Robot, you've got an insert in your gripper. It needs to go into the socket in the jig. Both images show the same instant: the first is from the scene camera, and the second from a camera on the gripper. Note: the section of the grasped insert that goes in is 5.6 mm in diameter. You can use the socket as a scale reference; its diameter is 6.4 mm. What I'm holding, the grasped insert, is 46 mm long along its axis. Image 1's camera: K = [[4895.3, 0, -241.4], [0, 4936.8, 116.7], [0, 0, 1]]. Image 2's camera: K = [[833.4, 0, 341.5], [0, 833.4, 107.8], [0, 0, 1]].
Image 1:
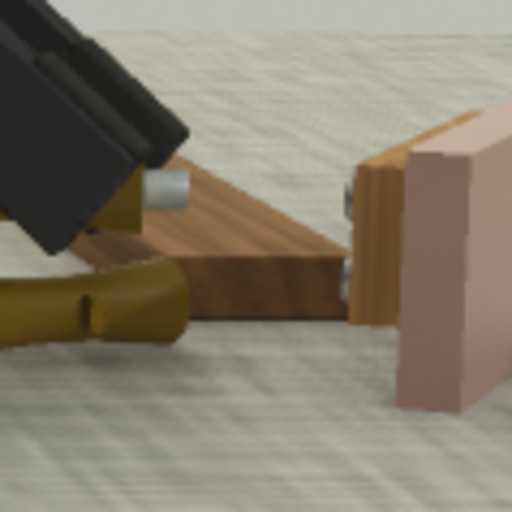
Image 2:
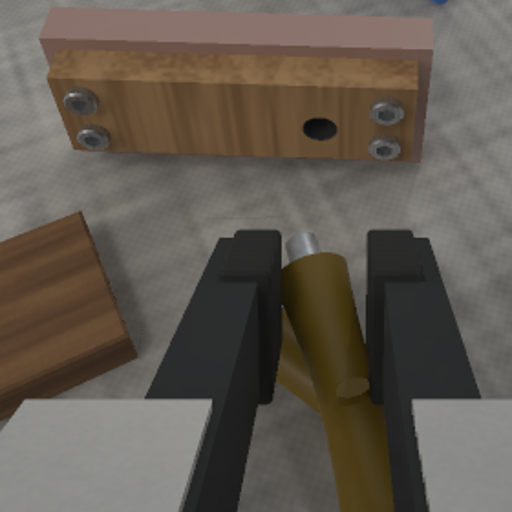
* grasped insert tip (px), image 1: (187, 190)
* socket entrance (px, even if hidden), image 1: (383, 238)
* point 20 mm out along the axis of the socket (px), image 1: (241, 227)
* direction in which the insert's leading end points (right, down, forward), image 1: [1.00, 0.02, -0.03]
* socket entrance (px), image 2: (320, 129)
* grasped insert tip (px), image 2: (300, 241)
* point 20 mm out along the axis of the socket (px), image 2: (313, 215)
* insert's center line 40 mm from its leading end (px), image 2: (375, 482)
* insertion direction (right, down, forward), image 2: [0.04, -0.75, 0.66]
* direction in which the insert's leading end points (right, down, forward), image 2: [-0.29, -0.73, 0.63]
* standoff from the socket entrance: 28.2 mm
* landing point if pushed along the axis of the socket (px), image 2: (312, 114)
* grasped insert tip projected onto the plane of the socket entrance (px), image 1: (387, 205)
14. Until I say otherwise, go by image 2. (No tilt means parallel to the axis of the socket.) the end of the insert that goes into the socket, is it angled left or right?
left
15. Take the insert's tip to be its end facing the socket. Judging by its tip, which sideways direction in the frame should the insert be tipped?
Right
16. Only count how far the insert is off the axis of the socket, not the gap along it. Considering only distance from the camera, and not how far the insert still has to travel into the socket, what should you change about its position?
Move it farther from the camera
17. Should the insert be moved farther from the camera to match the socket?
Yes
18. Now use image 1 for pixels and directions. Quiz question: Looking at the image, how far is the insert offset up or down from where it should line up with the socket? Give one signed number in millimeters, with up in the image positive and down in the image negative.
+4.5 mm
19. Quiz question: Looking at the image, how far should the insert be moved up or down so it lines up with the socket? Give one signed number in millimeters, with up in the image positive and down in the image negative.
-4.5 mm
